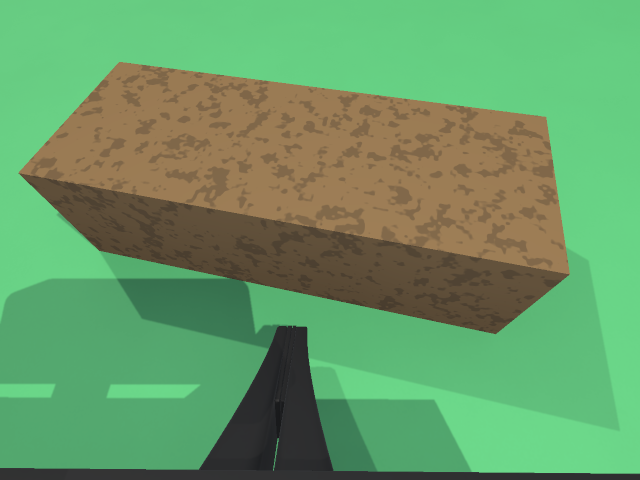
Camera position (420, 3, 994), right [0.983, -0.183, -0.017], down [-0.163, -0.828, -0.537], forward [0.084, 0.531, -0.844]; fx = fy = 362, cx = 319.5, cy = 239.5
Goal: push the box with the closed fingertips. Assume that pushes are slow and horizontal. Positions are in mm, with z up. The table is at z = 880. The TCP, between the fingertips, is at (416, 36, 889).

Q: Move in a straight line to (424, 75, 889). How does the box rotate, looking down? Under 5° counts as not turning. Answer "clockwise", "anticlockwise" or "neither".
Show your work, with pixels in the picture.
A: The push goes from (292, 340) to (299, 228).
In the picture, it goes mostly up.
The center of mass is at (298, 191). Projected to the push's height, it's at (300, 212).
The push's line passes through the center of mass.
Pushing up, through the center of mass, slides it with almost no turn.
Answer: neither
